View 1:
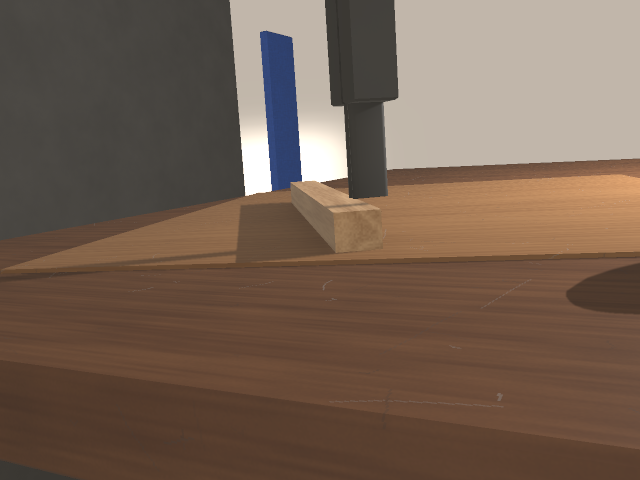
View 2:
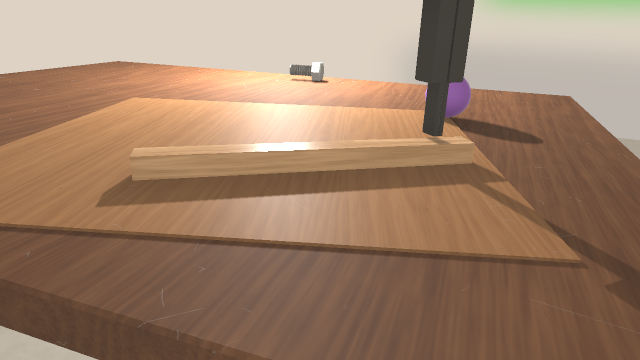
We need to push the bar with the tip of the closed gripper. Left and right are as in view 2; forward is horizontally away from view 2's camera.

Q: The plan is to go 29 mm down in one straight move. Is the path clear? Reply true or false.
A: false
